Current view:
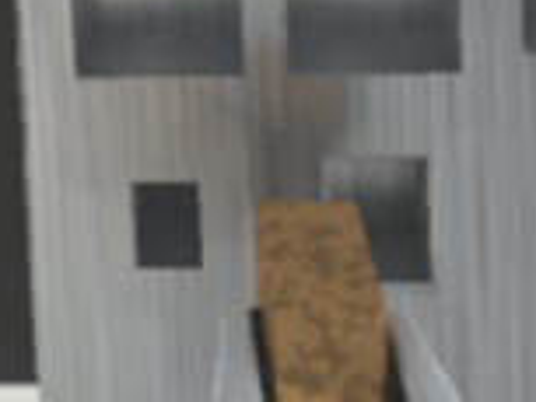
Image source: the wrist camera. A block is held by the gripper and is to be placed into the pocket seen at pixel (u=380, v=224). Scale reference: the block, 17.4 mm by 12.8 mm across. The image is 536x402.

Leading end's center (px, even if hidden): [304, 265]
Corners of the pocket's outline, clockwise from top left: [327, 161], [429, 161], [433, 287], [332, 287]
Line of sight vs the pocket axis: 34.6 deg
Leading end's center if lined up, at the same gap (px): [390, 276]
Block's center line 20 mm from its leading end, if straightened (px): [314, 385]
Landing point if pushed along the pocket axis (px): [299, 215]

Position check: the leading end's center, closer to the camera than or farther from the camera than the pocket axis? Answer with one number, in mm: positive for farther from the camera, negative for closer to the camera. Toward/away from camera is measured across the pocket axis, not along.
-2.5

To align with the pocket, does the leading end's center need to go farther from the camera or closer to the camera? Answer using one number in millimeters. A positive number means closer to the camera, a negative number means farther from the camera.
-2.5

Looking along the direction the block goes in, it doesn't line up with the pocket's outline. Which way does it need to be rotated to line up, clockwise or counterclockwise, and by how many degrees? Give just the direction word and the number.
counterclockwise 3.3

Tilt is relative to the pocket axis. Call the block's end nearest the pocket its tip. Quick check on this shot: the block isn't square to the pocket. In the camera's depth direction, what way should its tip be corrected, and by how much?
Toward the camera, 4.6°

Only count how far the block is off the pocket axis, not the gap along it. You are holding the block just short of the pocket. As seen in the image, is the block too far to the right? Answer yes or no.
No

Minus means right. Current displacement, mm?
10.9 mm

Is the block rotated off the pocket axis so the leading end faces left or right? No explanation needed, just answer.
Left

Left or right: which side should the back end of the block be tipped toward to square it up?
Left

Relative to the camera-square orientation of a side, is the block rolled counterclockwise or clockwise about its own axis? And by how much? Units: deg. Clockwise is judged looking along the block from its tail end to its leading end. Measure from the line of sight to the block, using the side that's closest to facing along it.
Clockwise, 12.1 deg
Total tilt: 6.2 deg
